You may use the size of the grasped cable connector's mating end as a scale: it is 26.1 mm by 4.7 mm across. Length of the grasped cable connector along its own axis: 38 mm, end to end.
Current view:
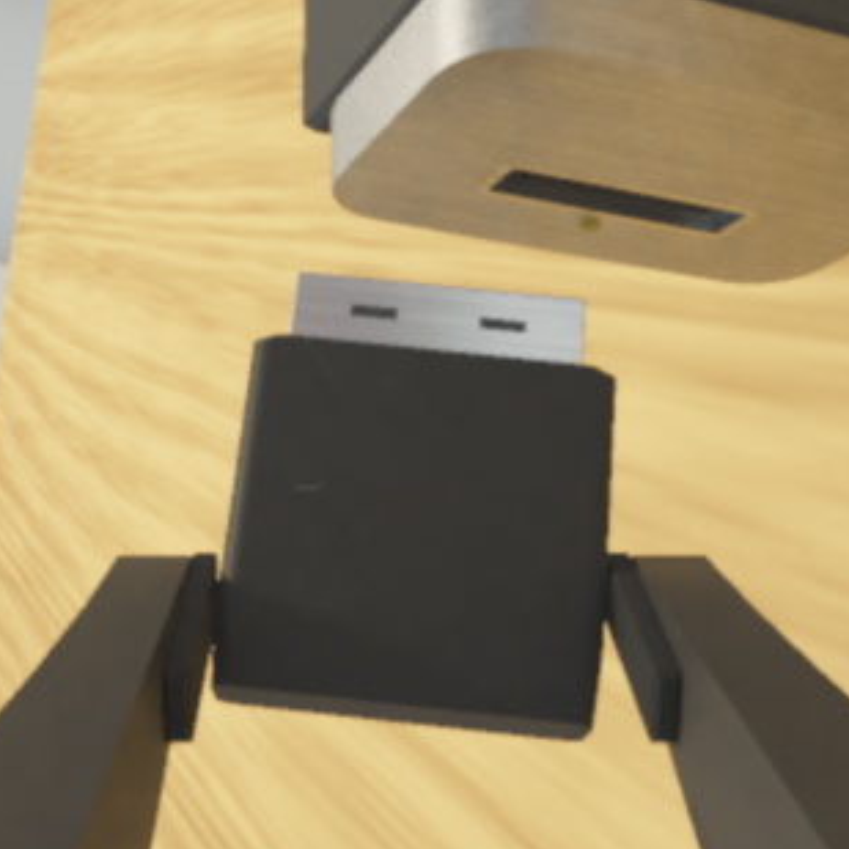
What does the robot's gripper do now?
Tilt the grasped cable connector's rear end 6 degrees right and 3 degrees to the far side, pivoting on its leading end. Roll it 23 degrees clockwise, as seen from its rear end. Move the grasped cable connector 17 mm right and 10 mm to the far side. Then push it straight in.
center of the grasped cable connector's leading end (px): (440, 294)
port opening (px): (619, 202)
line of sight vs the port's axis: 65 degrees
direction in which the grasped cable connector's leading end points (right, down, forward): [0.11, -0.92, 0.38]
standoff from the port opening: 13 mm
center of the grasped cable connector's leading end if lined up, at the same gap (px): (627, 325)
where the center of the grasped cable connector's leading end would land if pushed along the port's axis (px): (437, 165)
